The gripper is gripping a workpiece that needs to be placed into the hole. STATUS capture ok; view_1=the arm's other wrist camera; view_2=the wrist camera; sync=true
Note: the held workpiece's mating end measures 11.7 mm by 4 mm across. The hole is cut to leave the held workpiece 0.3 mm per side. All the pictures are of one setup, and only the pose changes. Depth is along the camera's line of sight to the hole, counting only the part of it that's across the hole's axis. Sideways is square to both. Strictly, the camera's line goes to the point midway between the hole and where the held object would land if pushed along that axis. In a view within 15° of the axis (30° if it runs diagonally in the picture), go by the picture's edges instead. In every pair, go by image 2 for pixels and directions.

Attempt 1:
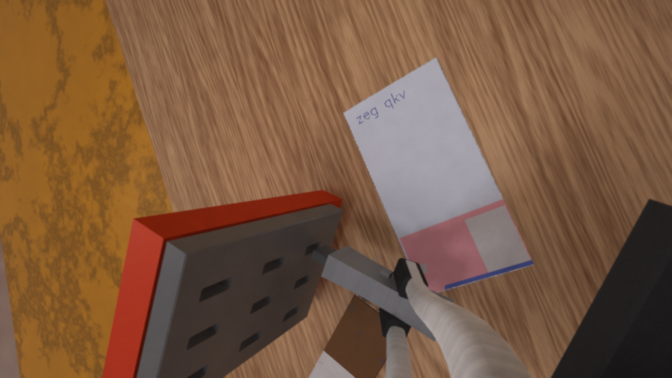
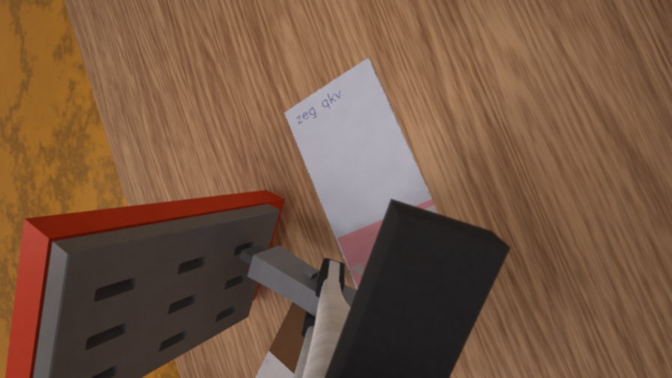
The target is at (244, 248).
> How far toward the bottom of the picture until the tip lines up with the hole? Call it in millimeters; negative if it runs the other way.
0.0
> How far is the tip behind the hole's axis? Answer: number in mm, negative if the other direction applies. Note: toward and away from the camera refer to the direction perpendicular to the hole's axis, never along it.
0.0
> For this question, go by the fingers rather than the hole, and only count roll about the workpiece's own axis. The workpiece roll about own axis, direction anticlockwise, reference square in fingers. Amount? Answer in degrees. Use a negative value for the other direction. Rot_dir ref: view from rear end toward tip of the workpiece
0.0
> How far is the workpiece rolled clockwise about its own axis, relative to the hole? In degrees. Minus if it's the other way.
0.0
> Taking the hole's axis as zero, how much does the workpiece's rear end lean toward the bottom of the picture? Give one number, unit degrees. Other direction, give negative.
0.0

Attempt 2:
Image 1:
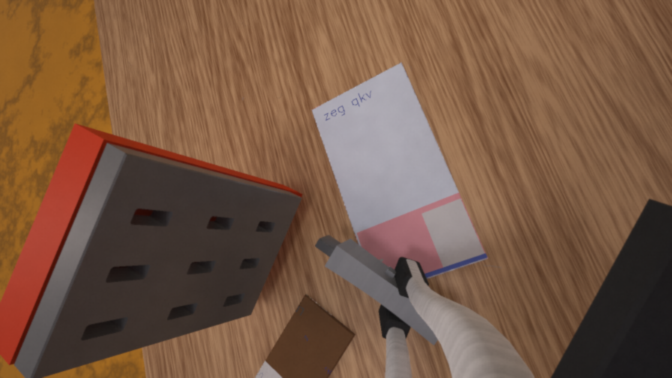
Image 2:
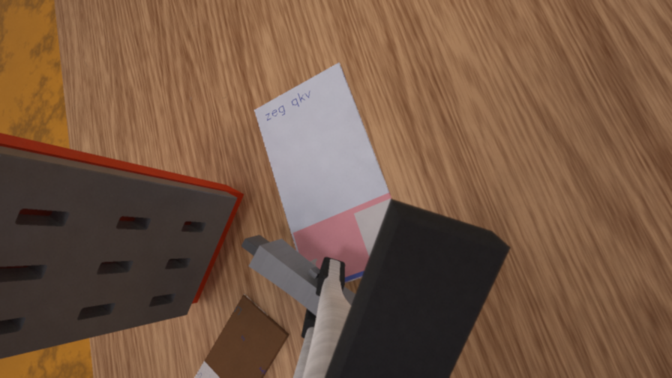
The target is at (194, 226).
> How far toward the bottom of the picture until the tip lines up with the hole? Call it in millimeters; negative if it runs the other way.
7.1
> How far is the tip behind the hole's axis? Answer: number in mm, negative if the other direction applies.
9.0
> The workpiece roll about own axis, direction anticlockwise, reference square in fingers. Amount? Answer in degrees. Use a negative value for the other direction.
-5.4
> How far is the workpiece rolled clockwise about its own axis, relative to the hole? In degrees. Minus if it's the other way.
-7.2
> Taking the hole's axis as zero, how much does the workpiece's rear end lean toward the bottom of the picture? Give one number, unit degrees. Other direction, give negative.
5.9

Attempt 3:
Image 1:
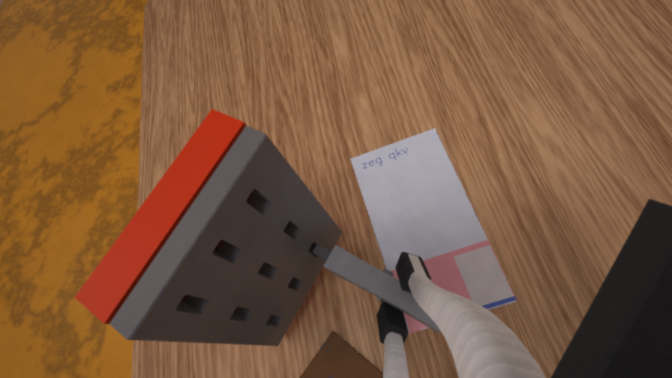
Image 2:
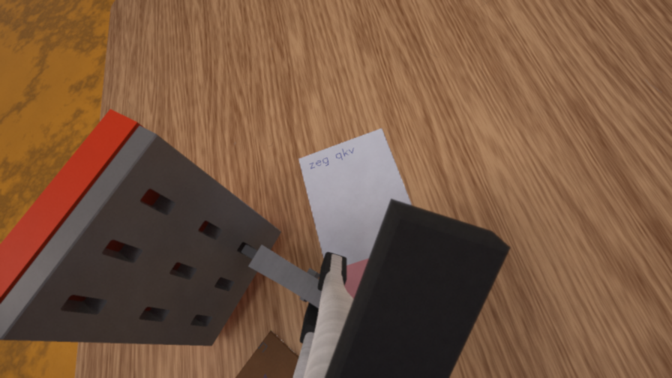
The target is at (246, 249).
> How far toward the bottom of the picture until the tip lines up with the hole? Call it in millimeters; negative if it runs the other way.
0.1
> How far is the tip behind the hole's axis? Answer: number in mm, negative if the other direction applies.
0.0
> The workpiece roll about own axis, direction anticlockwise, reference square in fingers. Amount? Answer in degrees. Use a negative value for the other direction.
-29.7
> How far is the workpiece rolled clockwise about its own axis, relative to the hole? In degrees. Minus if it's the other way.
0.0
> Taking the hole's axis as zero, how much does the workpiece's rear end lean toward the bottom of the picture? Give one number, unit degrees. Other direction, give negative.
0.0
